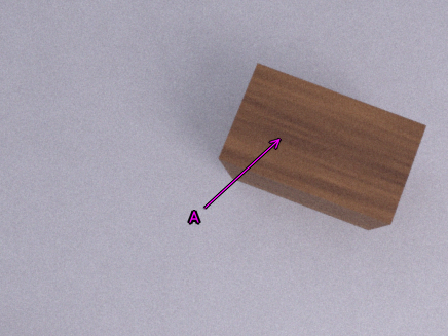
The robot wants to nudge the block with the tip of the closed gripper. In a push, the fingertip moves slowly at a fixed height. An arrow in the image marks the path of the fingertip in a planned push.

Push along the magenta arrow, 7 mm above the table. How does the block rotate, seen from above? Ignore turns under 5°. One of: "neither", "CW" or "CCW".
CW
